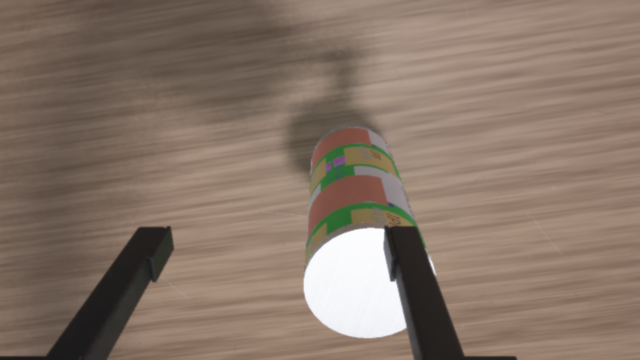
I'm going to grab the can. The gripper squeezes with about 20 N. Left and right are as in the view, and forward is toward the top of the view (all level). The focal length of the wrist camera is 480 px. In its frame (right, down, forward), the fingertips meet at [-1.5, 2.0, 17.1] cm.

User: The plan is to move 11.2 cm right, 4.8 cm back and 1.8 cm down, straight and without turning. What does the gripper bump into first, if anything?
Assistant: The can

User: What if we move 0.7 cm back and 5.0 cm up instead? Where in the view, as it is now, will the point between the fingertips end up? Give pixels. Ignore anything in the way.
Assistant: [262, 354]

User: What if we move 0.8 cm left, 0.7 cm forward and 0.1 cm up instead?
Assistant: [255, 220]

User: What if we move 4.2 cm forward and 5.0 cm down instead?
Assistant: [284, 87]

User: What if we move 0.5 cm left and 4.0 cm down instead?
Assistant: [275, 190]

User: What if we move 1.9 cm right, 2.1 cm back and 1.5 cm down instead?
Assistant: [331, 262]

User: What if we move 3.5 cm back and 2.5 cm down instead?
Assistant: [285, 277]

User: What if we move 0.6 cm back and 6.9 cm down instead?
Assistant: [290, 176]

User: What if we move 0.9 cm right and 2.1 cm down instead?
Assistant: [305, 209]
